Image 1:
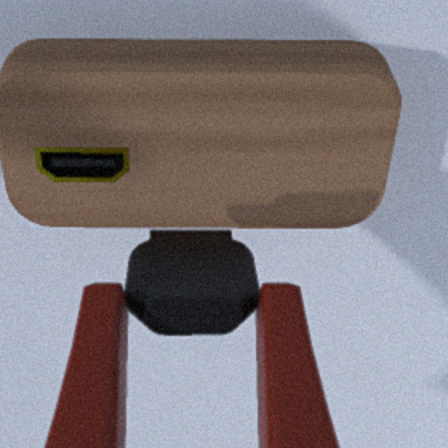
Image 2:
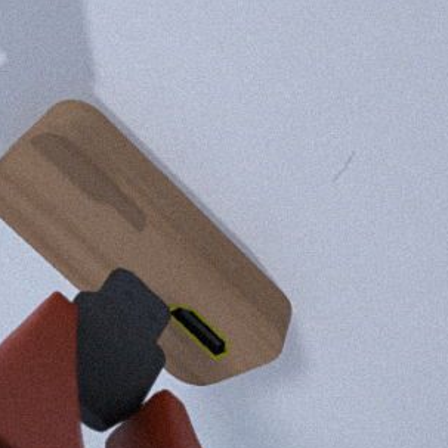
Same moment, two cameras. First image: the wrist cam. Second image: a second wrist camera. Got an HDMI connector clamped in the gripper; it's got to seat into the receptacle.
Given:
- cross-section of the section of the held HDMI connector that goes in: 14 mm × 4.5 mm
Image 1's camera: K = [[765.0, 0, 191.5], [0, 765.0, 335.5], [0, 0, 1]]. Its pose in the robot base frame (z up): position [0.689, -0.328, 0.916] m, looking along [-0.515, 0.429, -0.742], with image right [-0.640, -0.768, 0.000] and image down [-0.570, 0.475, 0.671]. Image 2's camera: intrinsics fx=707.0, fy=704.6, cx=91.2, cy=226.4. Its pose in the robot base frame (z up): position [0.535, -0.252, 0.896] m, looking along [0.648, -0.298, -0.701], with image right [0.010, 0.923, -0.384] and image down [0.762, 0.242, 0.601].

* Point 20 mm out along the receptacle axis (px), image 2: [171, 403]
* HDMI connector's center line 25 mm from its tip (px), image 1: [192, 311]
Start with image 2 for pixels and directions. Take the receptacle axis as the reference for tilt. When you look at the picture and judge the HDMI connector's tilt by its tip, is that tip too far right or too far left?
The tip is too far right.
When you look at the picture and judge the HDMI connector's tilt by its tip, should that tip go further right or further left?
The tip should go further left.
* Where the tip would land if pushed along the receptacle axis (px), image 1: [190, 206]
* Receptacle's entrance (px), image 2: [200, 330]
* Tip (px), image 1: [190, 241]
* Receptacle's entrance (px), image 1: [83, 165]
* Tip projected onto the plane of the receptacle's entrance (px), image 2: [163, 254]
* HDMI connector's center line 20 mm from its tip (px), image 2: [91, 375]
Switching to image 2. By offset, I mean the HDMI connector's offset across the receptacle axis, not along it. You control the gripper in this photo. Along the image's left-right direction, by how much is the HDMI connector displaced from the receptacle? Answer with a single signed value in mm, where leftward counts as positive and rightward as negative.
+13.0 mm
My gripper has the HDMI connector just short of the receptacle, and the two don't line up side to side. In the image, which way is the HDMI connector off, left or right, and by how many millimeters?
Left, 13.0 mm
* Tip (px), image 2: [145, 292]
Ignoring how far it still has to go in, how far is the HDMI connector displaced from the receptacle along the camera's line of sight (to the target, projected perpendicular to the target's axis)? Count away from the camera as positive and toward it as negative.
-16.3 mm
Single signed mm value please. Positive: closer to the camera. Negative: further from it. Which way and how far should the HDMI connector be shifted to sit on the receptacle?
-16.3
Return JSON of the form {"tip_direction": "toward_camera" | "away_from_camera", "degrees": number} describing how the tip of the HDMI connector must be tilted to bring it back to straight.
{"tip_direction": "away_from_camera", "degrees": 9}
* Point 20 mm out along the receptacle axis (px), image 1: [69, 229]
